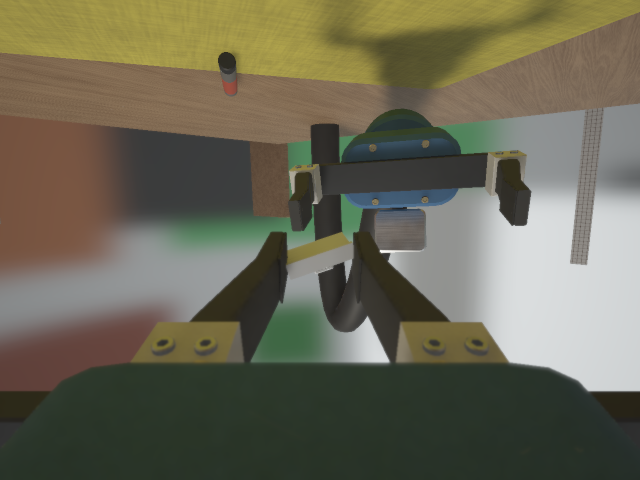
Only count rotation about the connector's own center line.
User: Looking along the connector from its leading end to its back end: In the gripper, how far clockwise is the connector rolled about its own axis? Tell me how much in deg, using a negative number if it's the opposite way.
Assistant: 17

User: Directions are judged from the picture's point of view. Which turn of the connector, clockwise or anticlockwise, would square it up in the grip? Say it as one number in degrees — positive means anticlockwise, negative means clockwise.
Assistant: -17

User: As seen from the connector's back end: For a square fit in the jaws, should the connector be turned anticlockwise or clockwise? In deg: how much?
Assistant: clockwise, 17°
